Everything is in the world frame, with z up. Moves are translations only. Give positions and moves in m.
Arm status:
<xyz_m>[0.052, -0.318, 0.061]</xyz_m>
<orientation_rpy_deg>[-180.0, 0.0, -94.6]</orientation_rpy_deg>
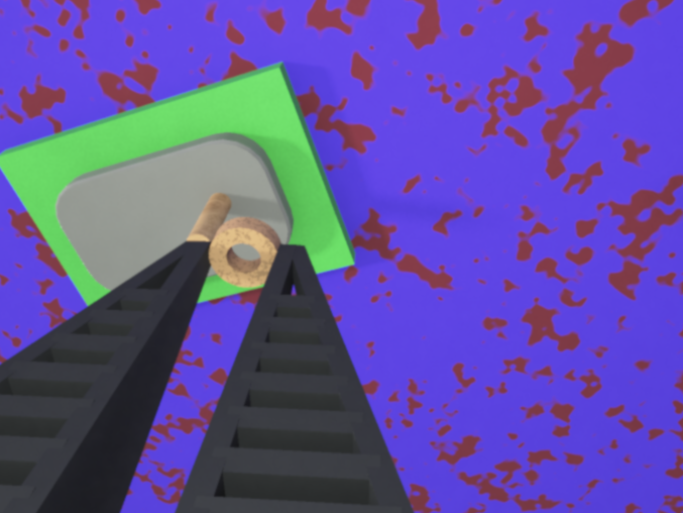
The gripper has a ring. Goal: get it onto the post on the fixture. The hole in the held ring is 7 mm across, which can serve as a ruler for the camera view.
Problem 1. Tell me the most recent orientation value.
[-180.0, 0.0, -94.6]

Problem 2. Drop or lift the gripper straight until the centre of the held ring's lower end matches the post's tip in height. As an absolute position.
[0.052, -0.318, 0.038]
